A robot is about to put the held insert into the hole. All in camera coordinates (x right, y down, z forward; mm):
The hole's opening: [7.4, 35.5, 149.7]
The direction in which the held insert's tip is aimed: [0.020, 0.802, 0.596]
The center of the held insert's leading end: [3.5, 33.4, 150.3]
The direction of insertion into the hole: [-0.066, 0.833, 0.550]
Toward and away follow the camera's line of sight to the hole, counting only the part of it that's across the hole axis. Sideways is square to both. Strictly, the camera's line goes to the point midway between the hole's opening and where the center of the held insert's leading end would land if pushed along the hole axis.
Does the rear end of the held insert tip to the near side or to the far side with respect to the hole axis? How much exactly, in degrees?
Near side, 4°
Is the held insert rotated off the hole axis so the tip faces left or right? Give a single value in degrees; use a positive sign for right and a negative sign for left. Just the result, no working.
5
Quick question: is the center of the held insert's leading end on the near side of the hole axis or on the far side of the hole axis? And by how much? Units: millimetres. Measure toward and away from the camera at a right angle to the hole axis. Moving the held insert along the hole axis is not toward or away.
Far side, 1 mm
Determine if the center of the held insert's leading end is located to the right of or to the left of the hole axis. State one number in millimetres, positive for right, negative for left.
-4
